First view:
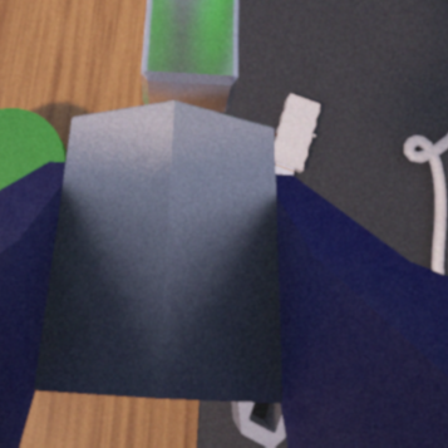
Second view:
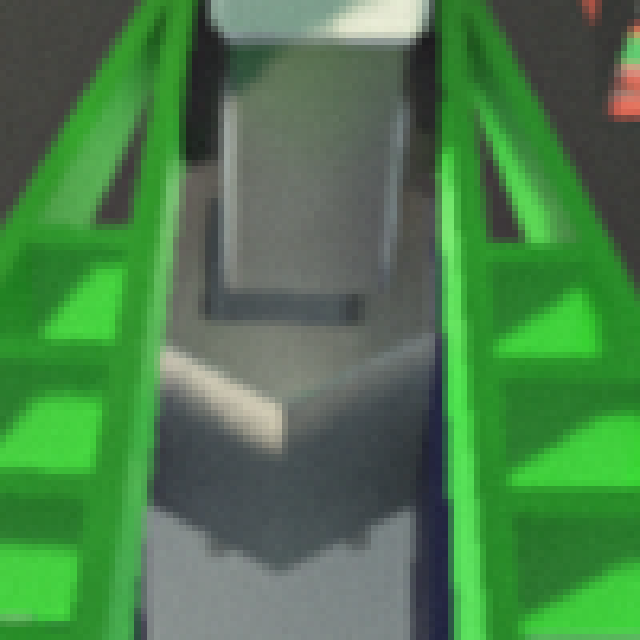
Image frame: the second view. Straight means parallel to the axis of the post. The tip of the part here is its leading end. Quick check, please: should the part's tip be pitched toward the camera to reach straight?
Yes
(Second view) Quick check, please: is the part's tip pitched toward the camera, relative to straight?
No
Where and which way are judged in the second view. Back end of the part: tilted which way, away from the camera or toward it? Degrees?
Toward the camera, 2°
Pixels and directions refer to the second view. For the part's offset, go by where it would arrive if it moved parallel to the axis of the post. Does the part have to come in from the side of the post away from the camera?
Yes
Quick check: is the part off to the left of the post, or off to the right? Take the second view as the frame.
It's off to the left.
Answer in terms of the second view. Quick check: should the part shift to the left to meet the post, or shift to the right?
It should shift to the right.
